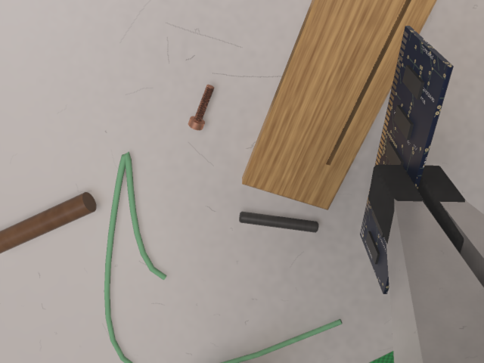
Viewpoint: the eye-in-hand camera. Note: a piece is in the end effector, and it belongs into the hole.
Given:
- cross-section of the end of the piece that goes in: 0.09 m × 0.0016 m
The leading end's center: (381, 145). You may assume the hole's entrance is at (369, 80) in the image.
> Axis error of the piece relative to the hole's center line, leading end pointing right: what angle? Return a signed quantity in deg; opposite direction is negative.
-4
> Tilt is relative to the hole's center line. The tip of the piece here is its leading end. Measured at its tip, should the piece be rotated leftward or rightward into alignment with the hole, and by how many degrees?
Rightward, 4°
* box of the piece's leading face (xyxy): [360, 32, 408, 230]
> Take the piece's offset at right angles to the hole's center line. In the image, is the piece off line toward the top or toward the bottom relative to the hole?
Toward the bottom
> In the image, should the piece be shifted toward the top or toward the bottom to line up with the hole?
Toward the top
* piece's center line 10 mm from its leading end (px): (389, 159)
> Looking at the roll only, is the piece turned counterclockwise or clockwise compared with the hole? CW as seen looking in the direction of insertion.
counterclockwise
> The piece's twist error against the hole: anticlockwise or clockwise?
The twist error is anticlockwise.
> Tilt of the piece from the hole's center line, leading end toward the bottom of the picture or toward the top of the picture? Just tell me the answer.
up
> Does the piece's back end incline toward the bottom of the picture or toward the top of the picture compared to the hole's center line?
down
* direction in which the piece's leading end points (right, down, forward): [-0.06, -0.59, 0.81]
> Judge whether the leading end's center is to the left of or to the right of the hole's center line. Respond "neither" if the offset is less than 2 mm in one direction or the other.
left
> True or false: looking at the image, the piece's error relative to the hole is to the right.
False
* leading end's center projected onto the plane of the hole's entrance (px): (356, 102)
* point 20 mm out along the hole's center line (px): (379, 95)
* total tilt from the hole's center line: 8°
